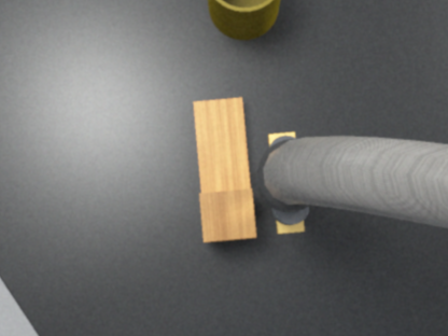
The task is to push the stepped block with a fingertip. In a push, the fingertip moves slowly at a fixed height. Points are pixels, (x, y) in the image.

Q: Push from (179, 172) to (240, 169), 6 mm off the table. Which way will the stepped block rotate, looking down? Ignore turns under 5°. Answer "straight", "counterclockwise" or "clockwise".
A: clockwise

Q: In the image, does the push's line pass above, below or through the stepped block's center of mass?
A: Above it

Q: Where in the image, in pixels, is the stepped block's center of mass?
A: (226, 193)

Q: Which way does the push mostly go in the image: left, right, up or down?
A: right
